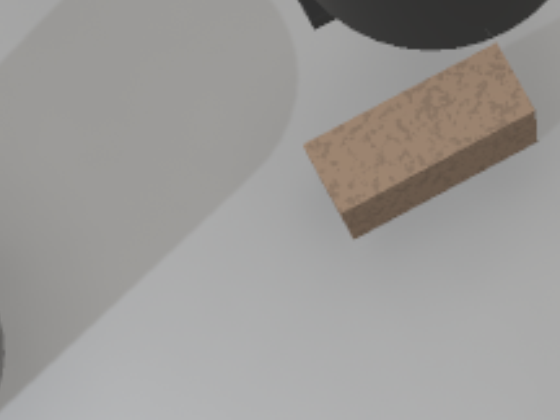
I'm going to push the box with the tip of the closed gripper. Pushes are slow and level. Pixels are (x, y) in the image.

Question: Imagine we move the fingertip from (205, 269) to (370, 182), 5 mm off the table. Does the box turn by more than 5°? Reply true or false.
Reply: false
